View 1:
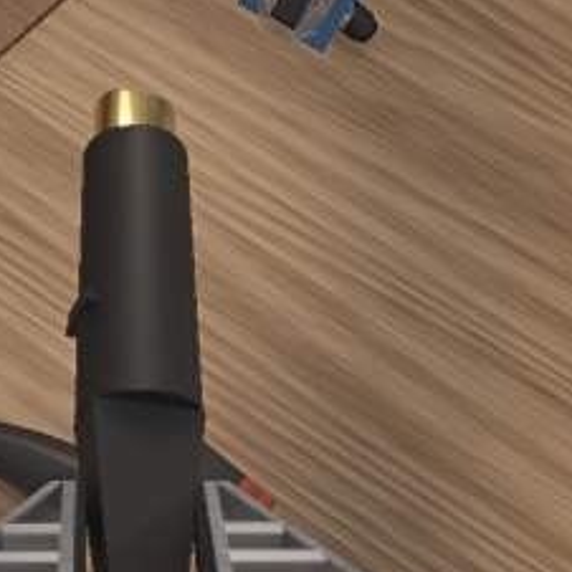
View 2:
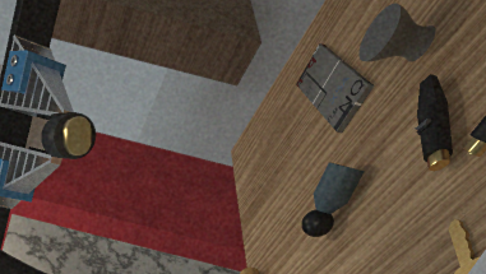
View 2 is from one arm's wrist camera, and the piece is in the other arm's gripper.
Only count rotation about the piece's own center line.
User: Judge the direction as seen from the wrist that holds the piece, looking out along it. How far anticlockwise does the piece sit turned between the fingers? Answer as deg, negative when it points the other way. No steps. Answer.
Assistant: -18

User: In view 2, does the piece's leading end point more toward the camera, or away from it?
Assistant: Toward

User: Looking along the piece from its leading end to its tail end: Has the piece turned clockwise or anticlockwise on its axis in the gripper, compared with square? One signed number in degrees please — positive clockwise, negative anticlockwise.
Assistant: -18

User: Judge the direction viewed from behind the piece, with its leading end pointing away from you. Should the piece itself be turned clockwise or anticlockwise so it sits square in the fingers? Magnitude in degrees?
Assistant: Anticlockwise, 18°

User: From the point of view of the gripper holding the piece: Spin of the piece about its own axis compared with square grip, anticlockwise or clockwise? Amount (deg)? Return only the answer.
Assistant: Clockwise, 18°
